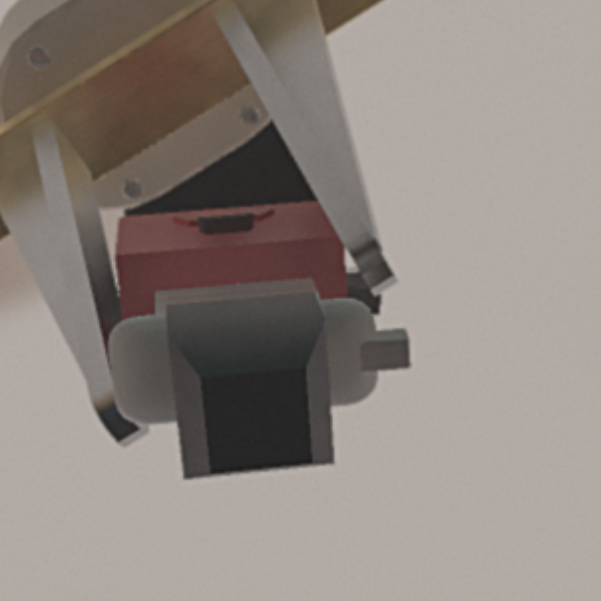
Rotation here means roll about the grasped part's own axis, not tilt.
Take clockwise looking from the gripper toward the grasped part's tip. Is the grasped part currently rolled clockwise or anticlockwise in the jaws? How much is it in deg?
27° anticlockwise
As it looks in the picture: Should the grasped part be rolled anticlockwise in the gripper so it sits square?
yes
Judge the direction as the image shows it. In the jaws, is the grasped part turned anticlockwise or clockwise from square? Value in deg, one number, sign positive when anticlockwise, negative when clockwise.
-27
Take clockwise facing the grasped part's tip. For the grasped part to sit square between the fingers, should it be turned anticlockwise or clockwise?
anticlockwise
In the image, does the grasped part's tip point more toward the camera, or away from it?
toward
